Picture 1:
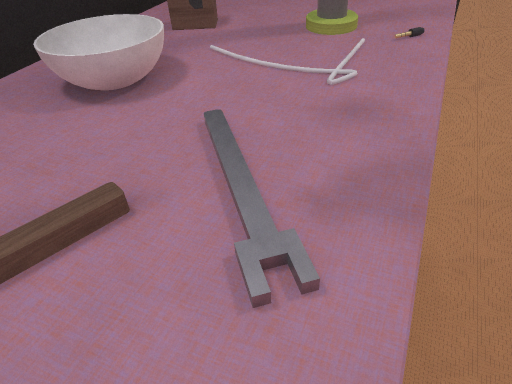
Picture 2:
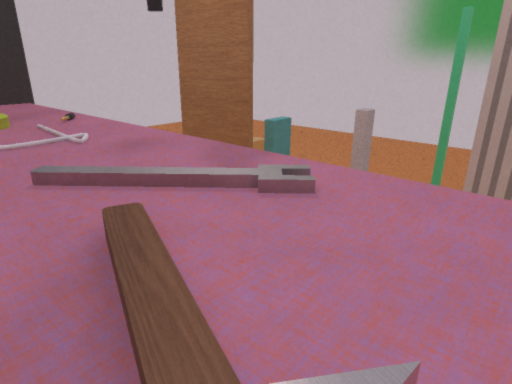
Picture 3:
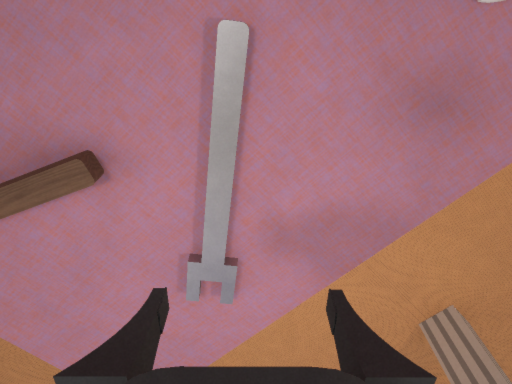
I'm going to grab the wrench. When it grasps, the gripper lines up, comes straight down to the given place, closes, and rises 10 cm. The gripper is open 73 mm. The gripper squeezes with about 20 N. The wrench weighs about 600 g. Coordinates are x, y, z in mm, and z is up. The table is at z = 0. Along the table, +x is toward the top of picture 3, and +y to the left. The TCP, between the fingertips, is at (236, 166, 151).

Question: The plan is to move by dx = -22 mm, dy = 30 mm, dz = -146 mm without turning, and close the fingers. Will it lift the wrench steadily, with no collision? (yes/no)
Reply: yes
